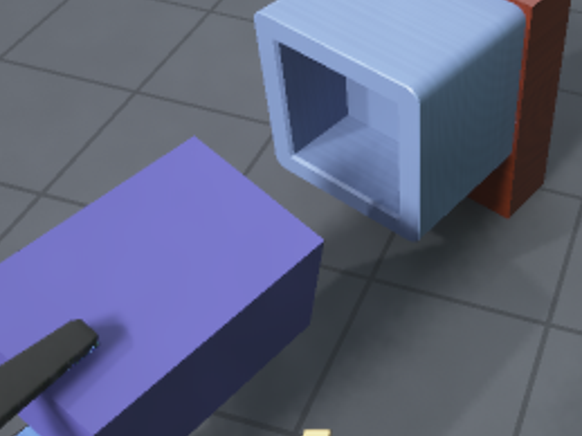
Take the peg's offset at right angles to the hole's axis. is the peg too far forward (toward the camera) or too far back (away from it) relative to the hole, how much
too far forward, 6.3 mm
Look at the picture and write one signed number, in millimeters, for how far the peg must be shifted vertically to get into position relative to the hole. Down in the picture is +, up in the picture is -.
-7.4 mm
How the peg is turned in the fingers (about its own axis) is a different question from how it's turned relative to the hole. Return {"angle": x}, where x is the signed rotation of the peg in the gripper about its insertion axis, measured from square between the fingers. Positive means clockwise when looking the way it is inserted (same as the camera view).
{"angle": -10.9}
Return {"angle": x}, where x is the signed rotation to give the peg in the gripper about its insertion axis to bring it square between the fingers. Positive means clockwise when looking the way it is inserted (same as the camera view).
{"angle": 10.9}
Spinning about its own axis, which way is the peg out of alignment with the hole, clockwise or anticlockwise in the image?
It's out clockwise.
